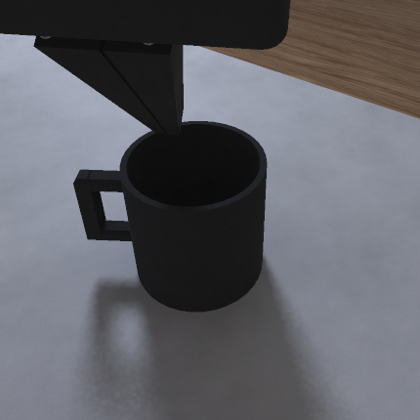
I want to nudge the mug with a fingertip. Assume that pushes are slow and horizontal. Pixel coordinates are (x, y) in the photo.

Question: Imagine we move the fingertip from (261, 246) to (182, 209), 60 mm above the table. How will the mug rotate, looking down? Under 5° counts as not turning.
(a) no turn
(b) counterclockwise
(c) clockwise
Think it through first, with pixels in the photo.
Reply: In the photo, it goes mostly left.
The center of mass is at (187, 221). Projected to the push's height, it's at (185, 186).
The push's line passes below the center of mass.
Pushing left, below the center of mass, turns it clockwise.
Answer: c
